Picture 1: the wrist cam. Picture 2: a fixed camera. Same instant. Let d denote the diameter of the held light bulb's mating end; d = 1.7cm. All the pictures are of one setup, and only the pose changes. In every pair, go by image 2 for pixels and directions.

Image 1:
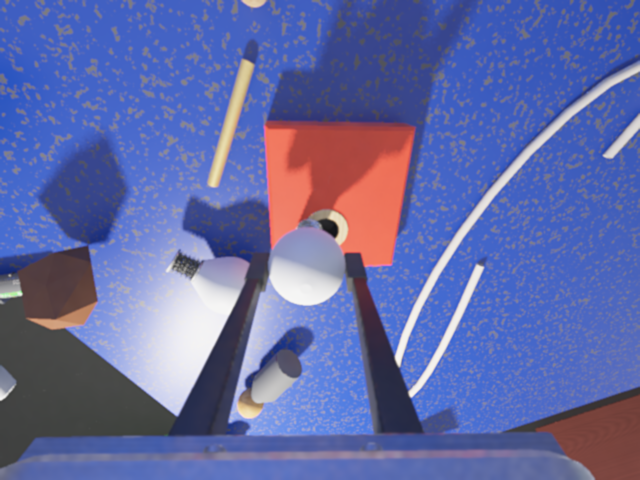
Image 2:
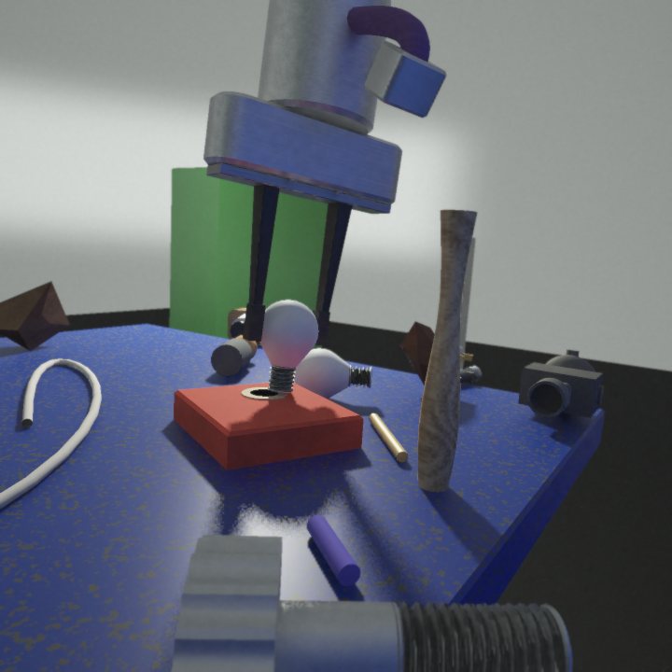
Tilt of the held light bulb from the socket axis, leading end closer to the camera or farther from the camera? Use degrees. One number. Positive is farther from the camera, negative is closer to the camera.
-2.7
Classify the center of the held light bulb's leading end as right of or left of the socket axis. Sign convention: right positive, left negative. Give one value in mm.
10.1
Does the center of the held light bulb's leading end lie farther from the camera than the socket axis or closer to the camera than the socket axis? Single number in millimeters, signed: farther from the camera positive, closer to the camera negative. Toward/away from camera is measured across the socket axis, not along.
3.5
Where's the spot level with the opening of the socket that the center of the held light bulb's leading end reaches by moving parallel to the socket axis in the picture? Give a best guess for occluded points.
(280, 391)

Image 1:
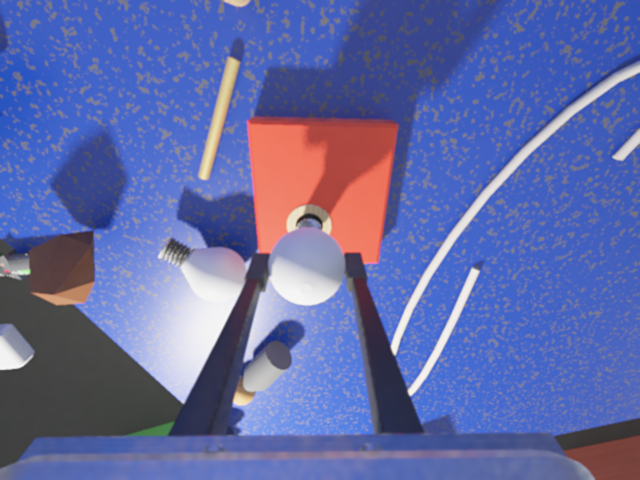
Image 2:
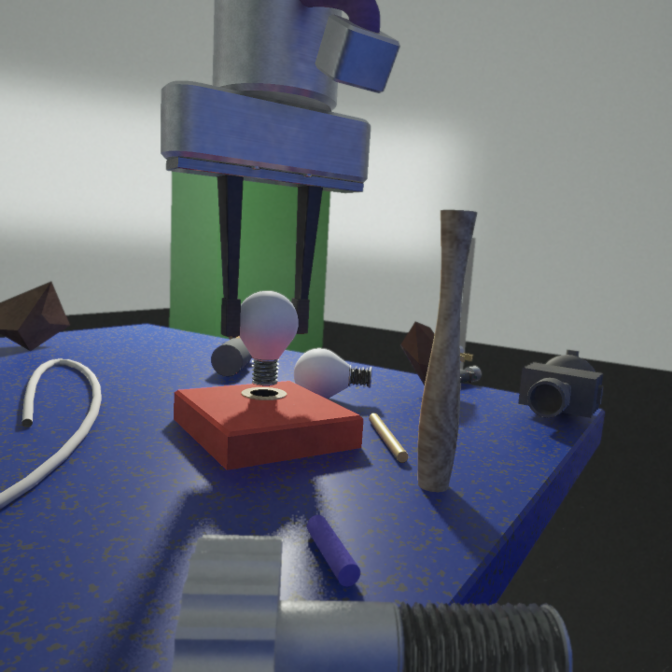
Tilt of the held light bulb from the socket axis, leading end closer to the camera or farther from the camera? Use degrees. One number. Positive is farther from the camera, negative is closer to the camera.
0.0
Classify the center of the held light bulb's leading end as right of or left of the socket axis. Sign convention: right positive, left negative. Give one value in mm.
0.0
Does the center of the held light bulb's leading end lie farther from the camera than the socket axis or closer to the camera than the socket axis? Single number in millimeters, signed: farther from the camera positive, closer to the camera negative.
0.0
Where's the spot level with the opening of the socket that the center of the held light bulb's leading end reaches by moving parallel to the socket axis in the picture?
(264, 392)

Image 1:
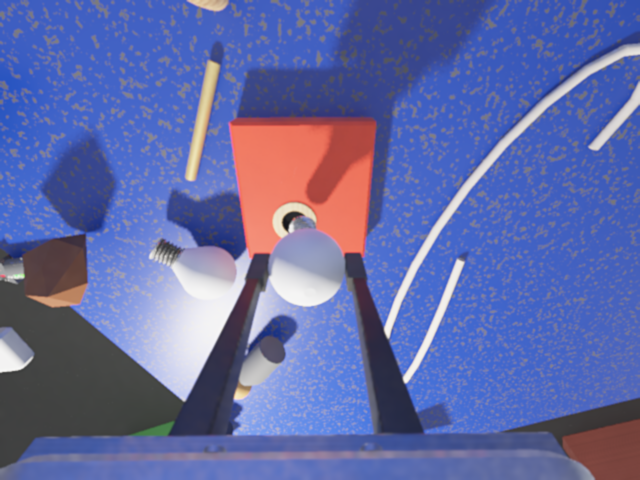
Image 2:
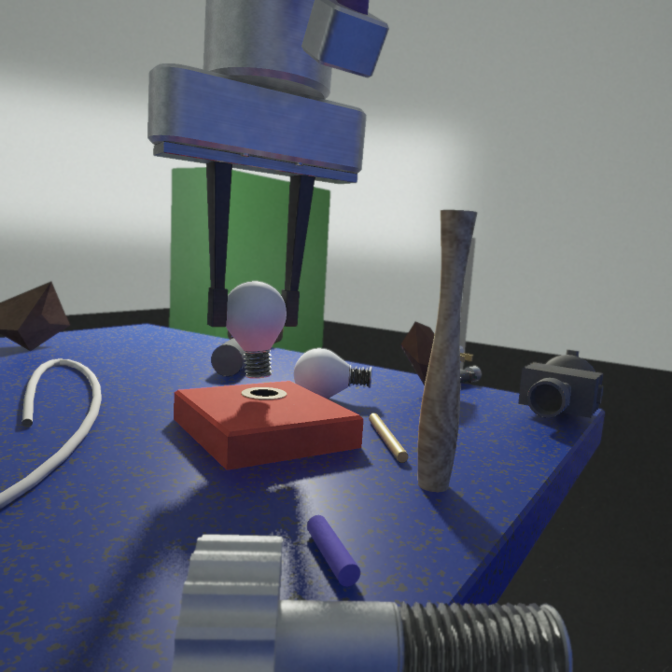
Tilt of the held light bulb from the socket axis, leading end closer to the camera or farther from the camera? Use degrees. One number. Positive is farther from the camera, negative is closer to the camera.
-1.6
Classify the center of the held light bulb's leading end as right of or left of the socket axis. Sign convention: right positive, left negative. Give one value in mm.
-3.9
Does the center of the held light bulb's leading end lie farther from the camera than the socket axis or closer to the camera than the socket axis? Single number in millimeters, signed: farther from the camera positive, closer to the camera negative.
-5.4
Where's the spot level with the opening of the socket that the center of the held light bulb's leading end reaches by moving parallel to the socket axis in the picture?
(257, 394)
